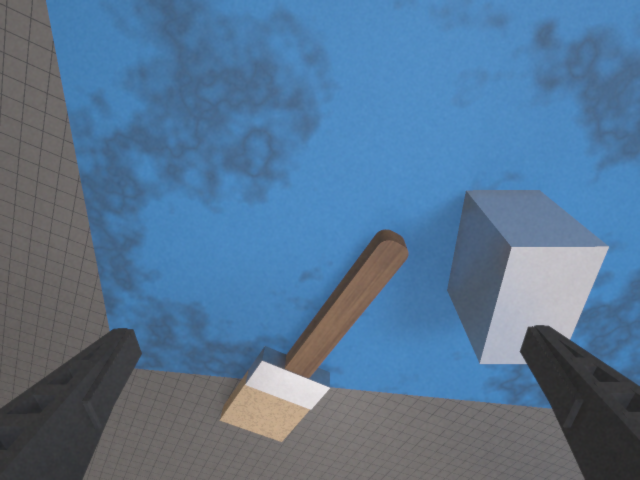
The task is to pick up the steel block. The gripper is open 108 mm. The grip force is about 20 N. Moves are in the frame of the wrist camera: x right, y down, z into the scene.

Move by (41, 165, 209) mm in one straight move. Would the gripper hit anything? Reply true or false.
false

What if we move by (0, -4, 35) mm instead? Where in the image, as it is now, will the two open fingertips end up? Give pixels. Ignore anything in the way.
(181, 305) and (471, 302)

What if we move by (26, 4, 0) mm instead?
(230, 355) and (616, 353)

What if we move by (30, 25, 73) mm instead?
(274, 353) and (504, 352)

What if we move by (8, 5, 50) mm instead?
(214, 321) and (477, 319)

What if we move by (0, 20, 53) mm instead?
(197, 355) and (456, 354)

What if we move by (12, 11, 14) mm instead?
(196, 364) and (537, 363)

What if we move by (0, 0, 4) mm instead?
(143, 337) and (514, 335)
